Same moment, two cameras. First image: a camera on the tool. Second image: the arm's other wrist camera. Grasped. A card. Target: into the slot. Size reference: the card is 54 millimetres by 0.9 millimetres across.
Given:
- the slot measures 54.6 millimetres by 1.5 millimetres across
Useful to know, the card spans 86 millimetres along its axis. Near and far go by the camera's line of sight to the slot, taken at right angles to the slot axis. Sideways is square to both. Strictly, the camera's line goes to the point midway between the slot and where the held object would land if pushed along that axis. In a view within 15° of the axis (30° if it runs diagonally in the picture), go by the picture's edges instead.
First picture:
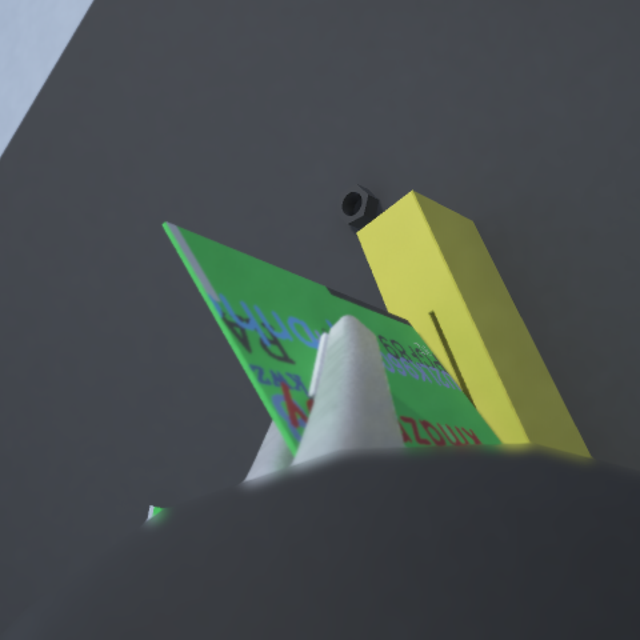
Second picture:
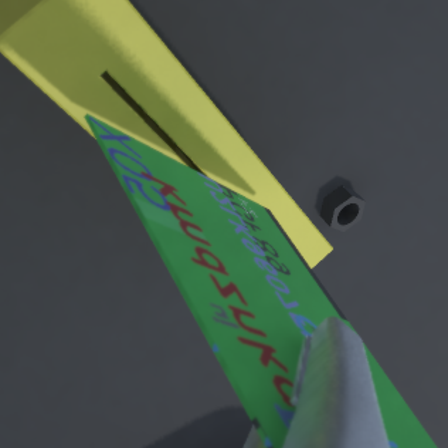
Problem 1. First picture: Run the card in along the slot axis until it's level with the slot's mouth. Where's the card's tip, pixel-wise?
[472, 399]
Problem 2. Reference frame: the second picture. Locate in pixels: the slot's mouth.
[182, 155]
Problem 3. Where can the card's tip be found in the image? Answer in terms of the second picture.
[188, 168]
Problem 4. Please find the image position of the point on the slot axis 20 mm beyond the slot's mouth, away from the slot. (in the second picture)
[227, 207]
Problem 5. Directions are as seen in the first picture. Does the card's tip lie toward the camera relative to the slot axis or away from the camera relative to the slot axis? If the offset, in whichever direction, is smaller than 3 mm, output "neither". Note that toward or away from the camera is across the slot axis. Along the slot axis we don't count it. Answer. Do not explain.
neither
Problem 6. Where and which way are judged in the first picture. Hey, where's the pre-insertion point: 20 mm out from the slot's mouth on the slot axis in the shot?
[428, 400]
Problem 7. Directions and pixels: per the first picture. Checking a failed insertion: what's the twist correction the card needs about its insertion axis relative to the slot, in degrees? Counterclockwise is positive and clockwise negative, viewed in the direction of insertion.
-14°
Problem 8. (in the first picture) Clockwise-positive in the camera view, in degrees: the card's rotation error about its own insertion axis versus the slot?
-14°
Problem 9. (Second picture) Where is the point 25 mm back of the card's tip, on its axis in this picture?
[237, 245]
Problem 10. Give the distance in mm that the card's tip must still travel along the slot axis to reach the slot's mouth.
3.1 mm
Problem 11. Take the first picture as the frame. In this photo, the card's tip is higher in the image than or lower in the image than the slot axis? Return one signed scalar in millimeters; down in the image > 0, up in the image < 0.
-1.4
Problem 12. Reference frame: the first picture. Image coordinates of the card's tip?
[466, 398]
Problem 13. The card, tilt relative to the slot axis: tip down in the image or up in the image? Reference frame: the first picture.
down
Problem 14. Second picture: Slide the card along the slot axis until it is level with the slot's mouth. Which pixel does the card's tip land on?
[181, 160]
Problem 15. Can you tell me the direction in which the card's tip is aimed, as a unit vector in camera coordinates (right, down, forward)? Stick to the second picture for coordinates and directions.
[-0.52, -0.64, 0.56]
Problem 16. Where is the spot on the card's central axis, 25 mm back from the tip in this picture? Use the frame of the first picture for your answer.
[418, 386]
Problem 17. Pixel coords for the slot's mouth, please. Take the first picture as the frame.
[471, 405]
